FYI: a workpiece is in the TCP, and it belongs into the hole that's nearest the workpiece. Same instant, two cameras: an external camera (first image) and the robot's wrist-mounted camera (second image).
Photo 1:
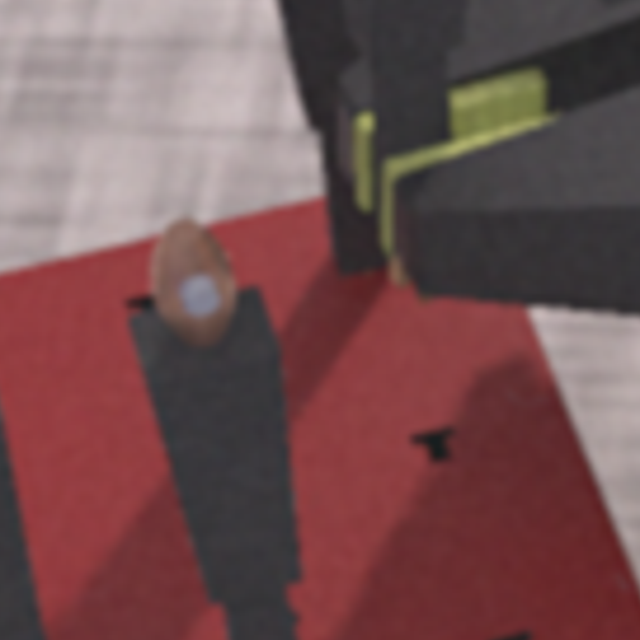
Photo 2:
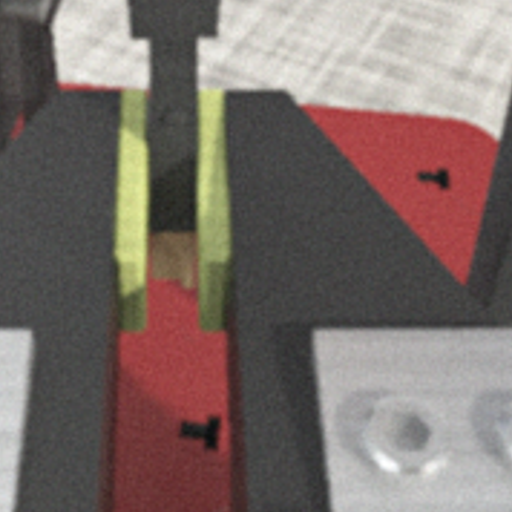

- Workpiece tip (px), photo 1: (422, 289)
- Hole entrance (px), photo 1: (436, 445)
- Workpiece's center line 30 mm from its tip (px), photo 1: (408, 53)
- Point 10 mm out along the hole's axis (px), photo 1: (427, 379)
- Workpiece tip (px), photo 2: (172, 272)
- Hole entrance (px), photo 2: (199, 431)
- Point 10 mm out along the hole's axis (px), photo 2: (202, 378)
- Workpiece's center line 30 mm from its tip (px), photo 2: (172, 22)
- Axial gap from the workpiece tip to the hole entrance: 26.4 mm
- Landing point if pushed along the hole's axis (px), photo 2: (170, 427)
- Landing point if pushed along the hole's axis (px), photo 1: (444, 469)
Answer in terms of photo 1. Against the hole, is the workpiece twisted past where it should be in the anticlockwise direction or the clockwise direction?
anticlockwise
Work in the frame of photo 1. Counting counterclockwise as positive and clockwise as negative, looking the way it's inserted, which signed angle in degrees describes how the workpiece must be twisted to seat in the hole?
-9°
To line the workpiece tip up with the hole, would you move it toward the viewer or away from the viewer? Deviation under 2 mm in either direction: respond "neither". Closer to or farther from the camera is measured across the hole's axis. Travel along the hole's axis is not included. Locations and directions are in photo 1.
Away
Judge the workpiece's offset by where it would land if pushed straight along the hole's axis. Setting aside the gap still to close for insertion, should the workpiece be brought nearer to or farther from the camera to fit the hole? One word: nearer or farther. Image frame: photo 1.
farther
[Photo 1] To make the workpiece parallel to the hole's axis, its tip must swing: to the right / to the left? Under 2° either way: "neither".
Right
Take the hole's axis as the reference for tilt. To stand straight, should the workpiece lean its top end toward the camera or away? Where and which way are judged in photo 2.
away
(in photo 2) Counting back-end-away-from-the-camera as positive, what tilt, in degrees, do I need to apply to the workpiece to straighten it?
2 degrees
